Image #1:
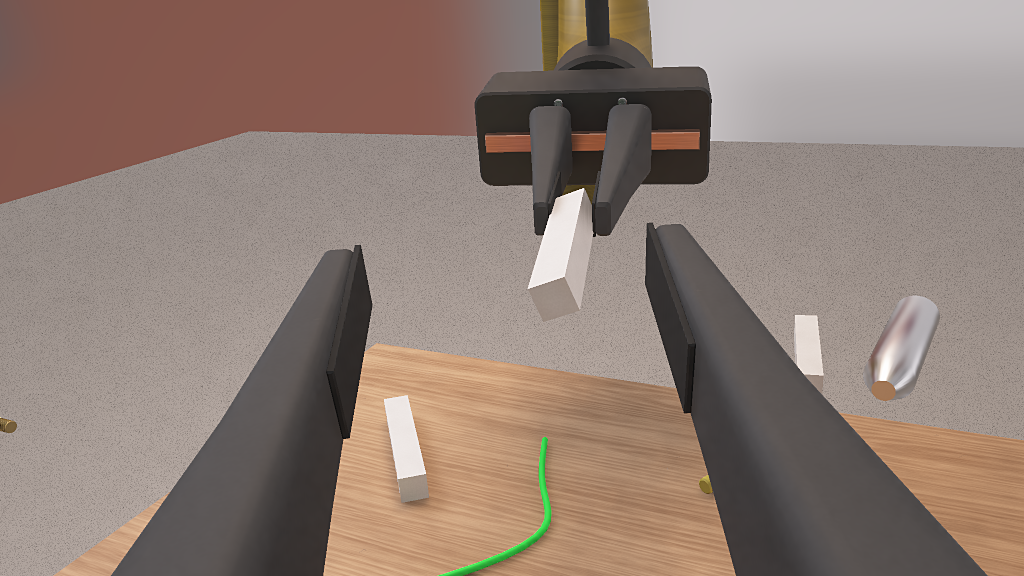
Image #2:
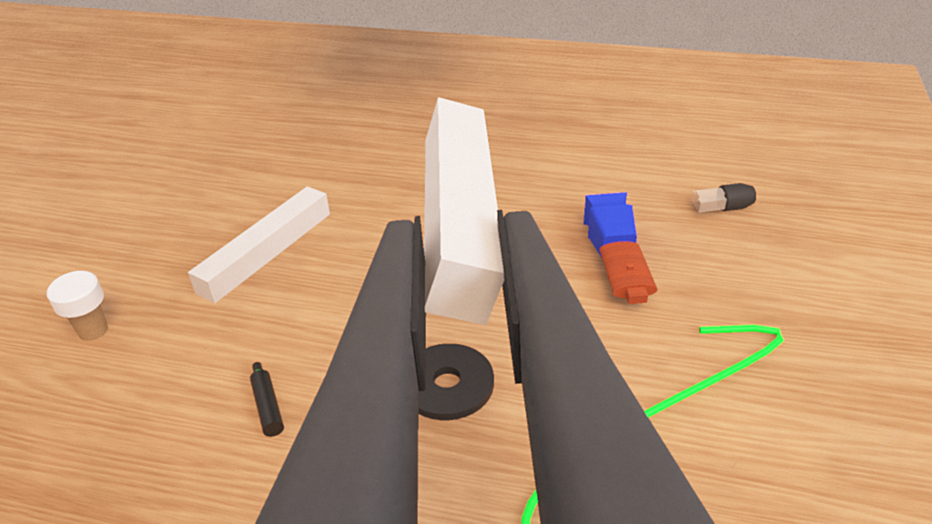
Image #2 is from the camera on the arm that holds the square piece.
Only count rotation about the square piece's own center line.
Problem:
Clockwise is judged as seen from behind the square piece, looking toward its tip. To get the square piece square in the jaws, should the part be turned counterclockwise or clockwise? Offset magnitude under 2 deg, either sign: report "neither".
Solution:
counterclockwise
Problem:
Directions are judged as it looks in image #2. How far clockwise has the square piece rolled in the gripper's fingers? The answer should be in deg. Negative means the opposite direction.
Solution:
20.6
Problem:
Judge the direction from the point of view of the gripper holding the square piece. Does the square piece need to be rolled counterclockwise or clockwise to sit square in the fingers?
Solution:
counterclockwise
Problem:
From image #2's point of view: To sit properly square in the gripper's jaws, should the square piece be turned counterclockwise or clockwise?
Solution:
counterclockwise
